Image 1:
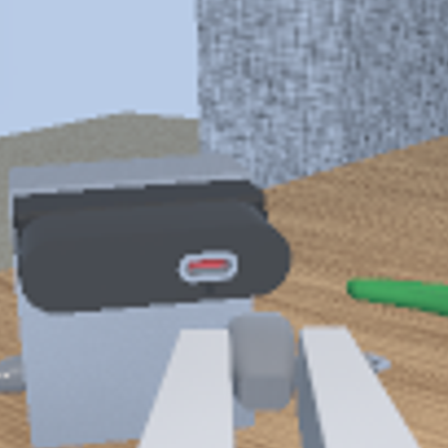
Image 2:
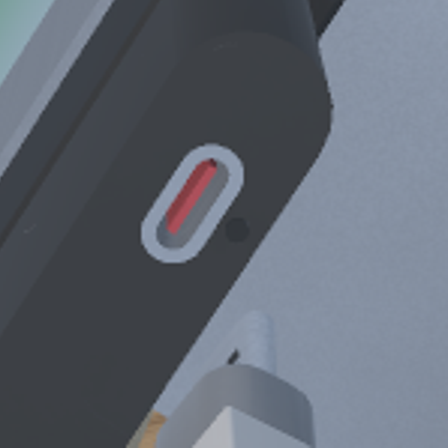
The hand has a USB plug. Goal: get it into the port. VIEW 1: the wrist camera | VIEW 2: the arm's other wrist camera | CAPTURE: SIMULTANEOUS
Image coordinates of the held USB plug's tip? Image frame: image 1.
[256, 318]

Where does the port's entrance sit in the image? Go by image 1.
[208, 267]

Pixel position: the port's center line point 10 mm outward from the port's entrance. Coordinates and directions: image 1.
[219, 283]

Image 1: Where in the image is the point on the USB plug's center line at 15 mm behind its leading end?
[261, 361]

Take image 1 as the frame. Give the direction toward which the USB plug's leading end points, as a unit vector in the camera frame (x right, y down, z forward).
[0.00, -0.41, 0.91]

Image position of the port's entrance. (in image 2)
[192, 204]

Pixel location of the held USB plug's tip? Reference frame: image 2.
[233, 351]

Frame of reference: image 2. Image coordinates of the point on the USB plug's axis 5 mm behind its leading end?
[233, 403]

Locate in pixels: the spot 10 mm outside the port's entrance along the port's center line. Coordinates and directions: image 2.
[195, 261]

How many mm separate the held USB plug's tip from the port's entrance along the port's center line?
26.8 mm

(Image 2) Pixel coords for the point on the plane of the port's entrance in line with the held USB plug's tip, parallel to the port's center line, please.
[218, 183]

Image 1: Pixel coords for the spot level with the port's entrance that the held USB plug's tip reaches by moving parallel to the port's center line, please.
[222, 270]

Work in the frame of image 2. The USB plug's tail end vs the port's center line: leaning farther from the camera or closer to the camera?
farther

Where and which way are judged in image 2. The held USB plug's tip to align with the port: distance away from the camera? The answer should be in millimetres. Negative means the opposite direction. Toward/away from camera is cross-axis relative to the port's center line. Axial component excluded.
1.6

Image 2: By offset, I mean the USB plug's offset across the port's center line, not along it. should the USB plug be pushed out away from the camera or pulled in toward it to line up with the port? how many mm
pushed out away from the camera, 1.6 mm

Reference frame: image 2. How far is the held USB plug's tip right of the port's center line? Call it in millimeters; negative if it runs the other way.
2.2
